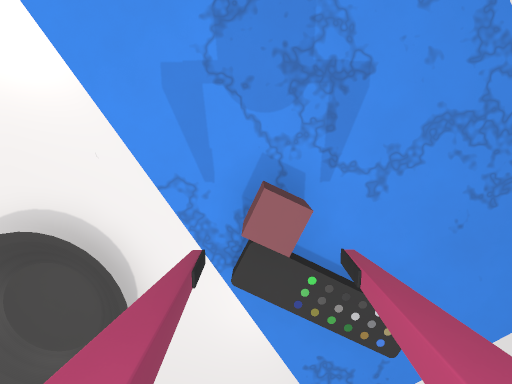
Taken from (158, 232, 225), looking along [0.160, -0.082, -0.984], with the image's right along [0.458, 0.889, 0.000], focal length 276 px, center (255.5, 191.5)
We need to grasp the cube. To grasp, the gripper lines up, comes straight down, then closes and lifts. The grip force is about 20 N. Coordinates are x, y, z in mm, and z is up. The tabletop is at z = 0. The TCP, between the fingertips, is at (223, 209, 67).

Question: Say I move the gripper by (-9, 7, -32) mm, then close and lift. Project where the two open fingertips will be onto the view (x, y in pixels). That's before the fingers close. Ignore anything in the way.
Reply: (216, 223) and (330, 222)

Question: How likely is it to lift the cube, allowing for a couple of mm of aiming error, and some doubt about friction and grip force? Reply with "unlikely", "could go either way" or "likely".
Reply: likely
